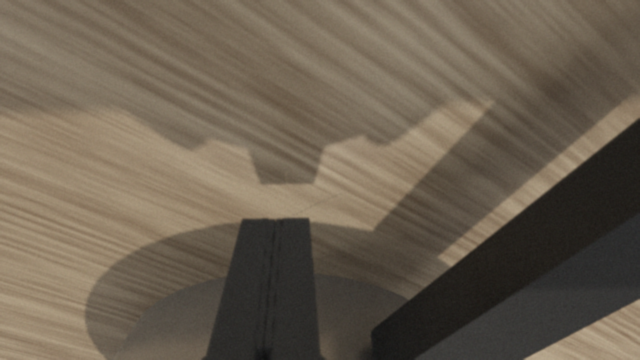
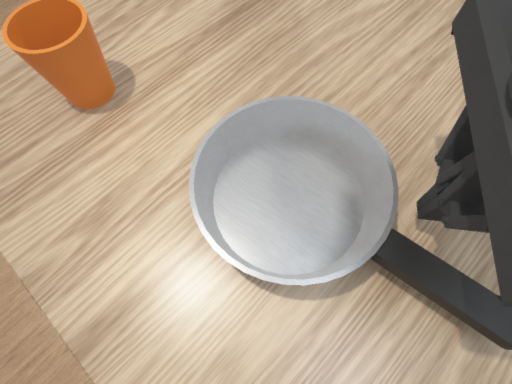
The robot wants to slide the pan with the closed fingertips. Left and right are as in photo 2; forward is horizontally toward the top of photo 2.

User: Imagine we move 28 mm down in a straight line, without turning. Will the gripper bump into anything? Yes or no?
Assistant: Yes
